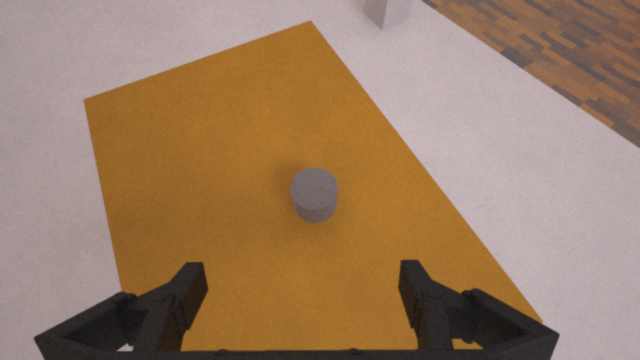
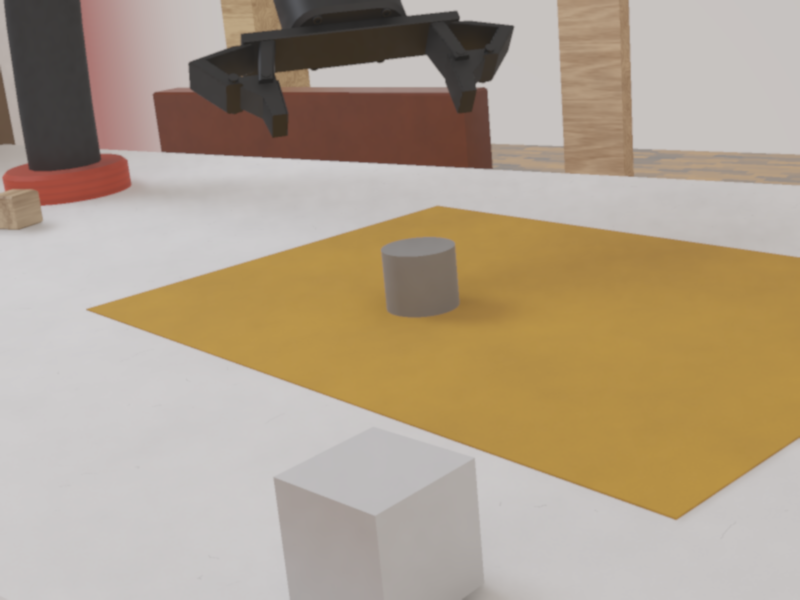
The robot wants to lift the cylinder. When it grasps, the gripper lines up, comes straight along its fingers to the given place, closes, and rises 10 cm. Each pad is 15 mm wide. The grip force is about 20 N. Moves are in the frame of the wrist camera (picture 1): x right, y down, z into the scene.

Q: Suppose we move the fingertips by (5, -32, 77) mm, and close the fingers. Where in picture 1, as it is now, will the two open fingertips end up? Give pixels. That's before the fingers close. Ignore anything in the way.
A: (255, 193) and (377, 191)

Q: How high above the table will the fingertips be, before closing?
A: 22 mm

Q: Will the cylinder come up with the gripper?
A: Yes
